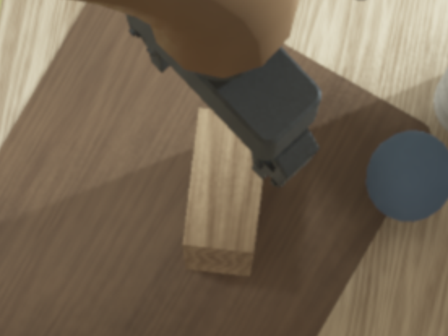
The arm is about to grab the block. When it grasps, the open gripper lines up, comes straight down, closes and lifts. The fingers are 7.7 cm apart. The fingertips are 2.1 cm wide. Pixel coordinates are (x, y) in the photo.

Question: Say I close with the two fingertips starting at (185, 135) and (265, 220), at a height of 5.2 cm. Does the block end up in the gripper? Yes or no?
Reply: No
